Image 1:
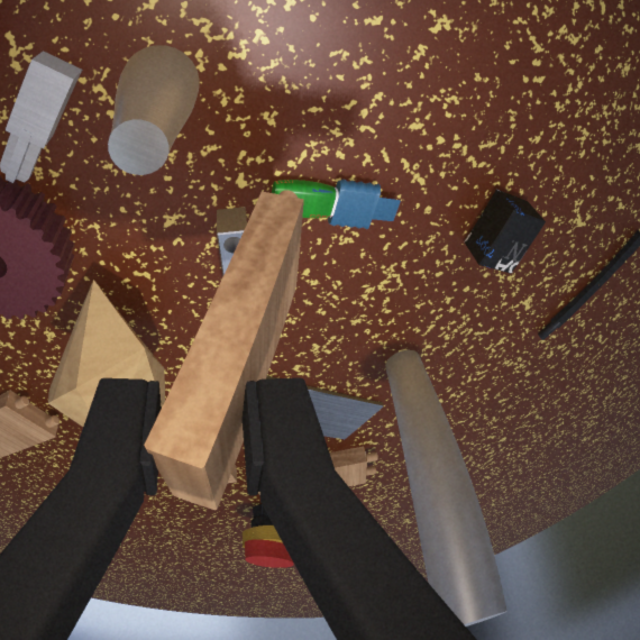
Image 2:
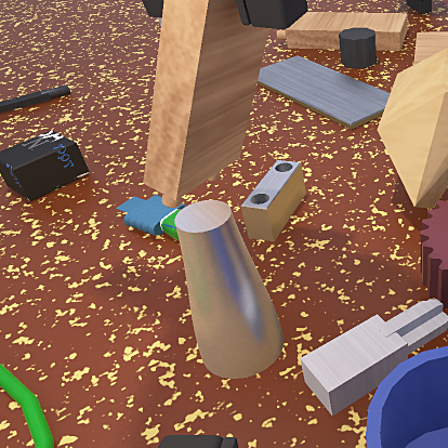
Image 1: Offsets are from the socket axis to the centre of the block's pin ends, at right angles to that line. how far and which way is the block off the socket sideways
16.4 mm right

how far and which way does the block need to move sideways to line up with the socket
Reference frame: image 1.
16.4 mm left

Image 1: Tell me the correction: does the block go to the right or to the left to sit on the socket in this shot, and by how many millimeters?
To the left, 16.4 millimeters

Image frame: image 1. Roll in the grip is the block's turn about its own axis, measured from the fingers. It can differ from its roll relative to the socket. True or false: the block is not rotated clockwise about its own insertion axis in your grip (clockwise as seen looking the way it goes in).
True

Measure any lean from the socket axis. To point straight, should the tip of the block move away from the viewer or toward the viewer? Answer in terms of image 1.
away

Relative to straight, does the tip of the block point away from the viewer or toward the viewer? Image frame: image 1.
toward

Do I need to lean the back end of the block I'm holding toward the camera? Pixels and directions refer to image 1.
Yes.

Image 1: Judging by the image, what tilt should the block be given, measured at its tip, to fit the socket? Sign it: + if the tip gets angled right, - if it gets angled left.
-21.6°

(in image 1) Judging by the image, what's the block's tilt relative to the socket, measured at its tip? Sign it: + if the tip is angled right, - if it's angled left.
21.6°

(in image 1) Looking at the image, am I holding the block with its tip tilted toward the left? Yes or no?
No

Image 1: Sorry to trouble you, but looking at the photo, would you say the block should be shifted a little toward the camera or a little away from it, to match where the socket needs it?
away

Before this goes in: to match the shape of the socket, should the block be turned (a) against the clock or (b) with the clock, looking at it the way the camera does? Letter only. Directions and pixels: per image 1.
a

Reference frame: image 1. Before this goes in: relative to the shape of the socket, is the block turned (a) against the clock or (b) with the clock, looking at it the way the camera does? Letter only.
b
